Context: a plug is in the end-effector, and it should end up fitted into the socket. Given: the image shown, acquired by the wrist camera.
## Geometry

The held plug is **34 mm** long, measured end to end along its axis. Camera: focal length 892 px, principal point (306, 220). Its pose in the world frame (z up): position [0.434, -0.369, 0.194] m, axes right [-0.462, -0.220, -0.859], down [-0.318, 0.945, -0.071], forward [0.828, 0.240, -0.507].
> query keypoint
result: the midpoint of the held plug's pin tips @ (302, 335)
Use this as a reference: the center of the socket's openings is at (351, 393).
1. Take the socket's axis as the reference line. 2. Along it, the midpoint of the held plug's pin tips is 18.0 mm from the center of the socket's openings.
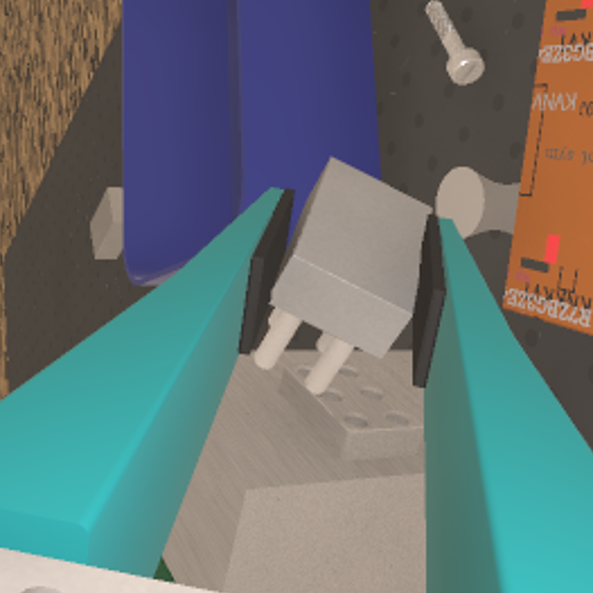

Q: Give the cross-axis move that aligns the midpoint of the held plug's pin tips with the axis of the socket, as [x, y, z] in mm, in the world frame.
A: [5.7, 0.0, -21.8]
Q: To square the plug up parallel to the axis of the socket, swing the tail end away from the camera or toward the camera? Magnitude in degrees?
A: Away, 22°
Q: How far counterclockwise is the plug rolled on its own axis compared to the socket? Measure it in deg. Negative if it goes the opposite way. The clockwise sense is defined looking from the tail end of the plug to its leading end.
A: -34
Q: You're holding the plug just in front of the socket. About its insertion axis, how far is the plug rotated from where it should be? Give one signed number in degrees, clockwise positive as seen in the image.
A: +34°
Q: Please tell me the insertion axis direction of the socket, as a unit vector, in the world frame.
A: [0.00, 1.00, 0.00]
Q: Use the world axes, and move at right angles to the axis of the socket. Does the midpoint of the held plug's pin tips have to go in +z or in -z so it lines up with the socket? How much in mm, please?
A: -z, 21.8 mm
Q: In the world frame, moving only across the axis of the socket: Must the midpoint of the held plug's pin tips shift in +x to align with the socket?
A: Yes
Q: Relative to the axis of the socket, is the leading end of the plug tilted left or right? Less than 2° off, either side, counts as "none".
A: Left
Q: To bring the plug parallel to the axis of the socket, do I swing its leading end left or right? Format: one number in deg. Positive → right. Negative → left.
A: 15
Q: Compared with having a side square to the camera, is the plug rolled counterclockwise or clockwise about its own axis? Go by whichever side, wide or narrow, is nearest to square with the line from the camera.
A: Counterclockwise
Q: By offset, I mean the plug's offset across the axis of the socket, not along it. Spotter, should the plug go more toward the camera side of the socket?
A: No
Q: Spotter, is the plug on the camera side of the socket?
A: Yes
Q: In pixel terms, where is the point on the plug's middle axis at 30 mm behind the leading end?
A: (360, 242)
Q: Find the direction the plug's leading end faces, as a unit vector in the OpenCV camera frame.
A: [-0.40, 0.71, 0.59]
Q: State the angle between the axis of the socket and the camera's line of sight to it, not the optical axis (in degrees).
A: 66°
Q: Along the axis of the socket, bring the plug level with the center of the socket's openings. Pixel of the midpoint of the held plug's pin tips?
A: (284, 408)
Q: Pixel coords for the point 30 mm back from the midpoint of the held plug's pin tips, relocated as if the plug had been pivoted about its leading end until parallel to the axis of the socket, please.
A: (332, 207)
